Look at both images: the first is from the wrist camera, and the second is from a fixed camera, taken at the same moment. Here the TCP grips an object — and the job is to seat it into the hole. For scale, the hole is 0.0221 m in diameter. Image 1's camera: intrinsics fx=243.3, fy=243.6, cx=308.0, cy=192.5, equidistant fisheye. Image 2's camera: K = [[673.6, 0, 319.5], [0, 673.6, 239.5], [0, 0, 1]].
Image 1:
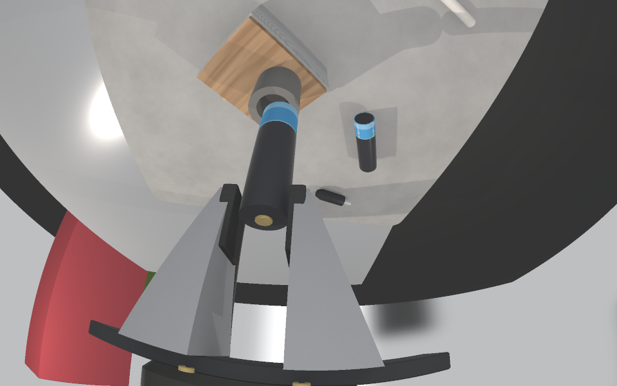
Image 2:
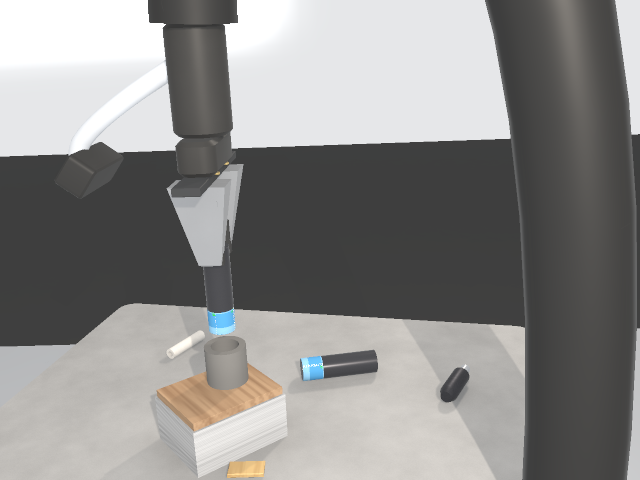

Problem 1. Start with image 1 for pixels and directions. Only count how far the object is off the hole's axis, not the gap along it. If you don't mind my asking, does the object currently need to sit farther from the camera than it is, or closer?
farther

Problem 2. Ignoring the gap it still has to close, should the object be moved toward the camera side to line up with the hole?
No

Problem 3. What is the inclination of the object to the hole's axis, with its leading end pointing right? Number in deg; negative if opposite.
0.2

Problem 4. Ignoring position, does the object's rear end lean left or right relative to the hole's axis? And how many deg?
Left, 0.2°

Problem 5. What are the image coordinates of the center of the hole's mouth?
(273, 108)

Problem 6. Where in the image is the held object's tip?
(280, 115)

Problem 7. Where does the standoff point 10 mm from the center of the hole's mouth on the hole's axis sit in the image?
(271, 117)

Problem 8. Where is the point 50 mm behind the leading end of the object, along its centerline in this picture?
(269, 180)

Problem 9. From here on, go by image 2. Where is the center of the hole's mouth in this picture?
(224, 345)

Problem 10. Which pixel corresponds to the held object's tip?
(222, 329)

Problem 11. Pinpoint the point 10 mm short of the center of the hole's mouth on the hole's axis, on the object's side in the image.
(223, 333)

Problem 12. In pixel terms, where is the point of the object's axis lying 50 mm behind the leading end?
(217, 270)

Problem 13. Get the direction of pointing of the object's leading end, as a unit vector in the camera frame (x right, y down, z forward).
[0.03, 0.95, 0.32]

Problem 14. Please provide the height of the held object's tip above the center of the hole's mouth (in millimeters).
11.1 mm

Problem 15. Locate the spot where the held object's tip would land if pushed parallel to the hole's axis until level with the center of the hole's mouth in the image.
(223, 341)

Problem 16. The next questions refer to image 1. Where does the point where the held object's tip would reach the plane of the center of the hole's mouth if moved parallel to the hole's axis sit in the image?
(282, 105)

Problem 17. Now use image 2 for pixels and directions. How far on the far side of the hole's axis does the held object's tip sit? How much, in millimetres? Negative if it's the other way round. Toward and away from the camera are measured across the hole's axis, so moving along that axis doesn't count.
6.3

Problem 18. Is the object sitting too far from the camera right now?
Yes
